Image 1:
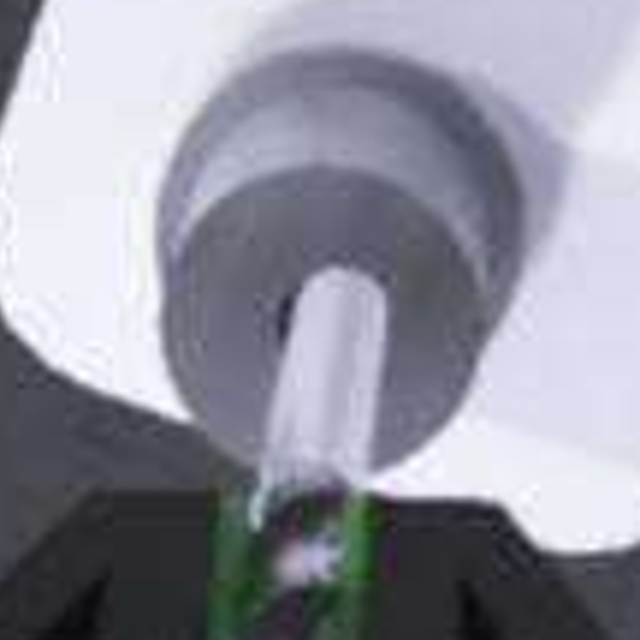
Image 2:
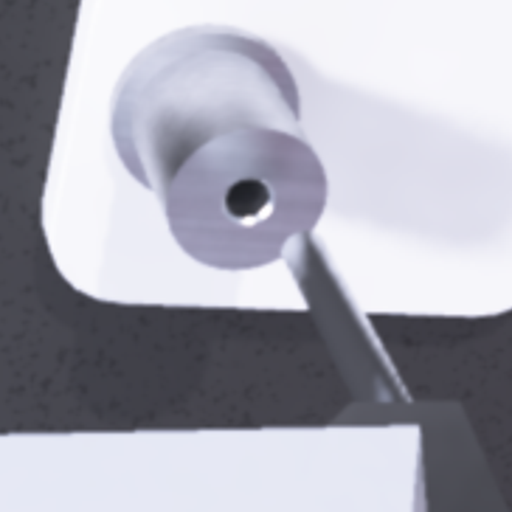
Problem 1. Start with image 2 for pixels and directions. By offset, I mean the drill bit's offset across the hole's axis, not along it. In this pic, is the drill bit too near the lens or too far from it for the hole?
Too far
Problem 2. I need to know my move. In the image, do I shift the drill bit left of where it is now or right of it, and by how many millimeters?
Left of it, 2.6 mm
